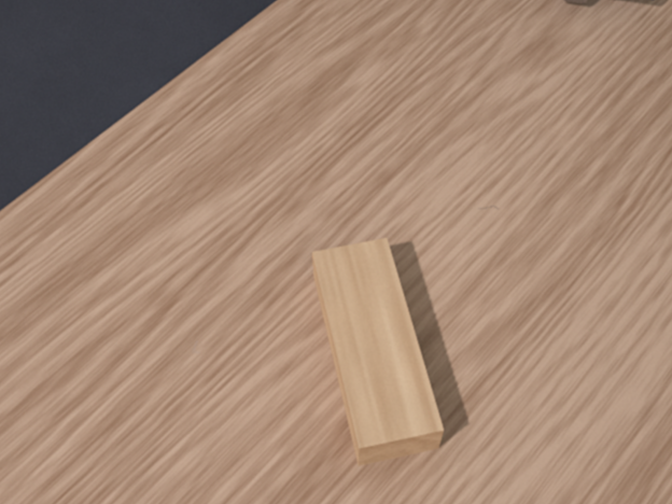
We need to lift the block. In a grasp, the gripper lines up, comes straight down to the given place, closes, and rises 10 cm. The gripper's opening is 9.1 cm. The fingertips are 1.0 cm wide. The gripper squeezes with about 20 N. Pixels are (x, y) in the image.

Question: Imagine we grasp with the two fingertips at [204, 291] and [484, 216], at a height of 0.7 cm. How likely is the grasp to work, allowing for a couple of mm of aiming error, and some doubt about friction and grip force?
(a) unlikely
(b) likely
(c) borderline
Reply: c
